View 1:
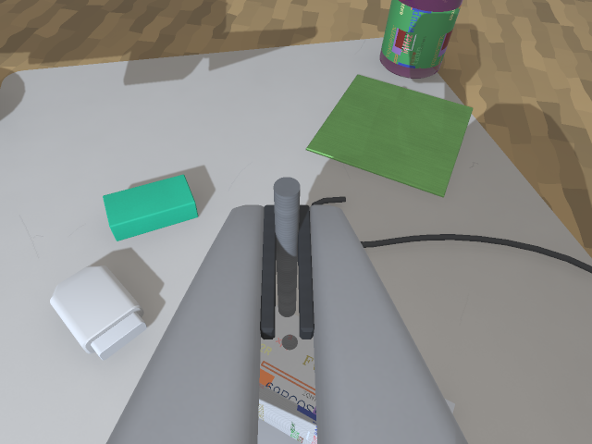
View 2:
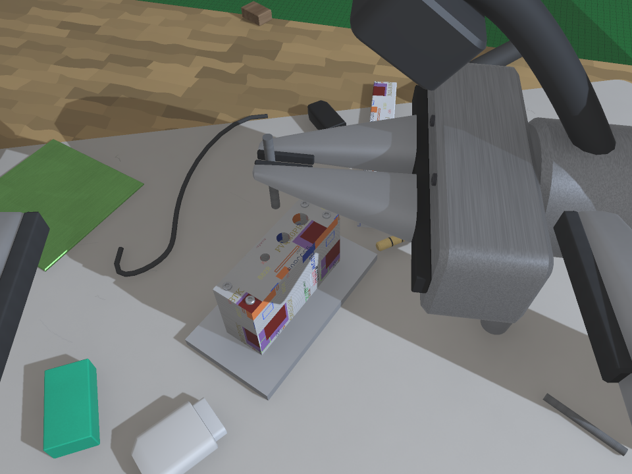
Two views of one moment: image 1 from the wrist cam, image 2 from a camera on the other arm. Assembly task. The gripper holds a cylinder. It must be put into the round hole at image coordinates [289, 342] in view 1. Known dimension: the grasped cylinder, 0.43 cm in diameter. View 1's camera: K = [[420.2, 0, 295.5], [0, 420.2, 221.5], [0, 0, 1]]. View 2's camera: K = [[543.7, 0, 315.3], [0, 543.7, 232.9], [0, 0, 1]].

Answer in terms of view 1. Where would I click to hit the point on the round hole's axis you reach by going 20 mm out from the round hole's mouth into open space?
(292, 315)
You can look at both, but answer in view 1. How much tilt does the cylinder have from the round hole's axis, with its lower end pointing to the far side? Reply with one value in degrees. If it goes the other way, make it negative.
1
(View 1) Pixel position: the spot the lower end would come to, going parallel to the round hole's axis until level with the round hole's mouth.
(283, 373)
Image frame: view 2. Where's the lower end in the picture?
(275, 205)
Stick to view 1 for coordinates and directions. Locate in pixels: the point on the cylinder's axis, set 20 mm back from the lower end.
(287, 265)
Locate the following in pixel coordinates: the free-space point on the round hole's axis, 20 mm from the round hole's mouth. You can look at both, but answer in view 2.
(260, 234)
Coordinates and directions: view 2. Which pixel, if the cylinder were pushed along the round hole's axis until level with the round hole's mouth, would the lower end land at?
(283, 261)
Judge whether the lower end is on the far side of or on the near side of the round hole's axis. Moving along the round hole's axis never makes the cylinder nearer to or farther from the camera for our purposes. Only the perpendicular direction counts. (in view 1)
near side
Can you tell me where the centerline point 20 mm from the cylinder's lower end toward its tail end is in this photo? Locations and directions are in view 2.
(272, 176)
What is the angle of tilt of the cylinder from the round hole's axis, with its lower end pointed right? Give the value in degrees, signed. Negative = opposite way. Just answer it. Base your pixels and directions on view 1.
2
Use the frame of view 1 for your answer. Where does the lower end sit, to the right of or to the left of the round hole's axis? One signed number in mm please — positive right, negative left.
-1.4
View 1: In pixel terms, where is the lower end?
(287, 309)
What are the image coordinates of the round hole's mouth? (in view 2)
(264, 257)
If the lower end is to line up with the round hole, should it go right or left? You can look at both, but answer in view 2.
left
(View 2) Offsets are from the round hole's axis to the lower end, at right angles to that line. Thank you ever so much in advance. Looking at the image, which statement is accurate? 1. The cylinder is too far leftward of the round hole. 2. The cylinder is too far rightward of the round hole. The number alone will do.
2
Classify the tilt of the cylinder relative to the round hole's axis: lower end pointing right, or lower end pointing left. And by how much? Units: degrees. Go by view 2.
left, 1°
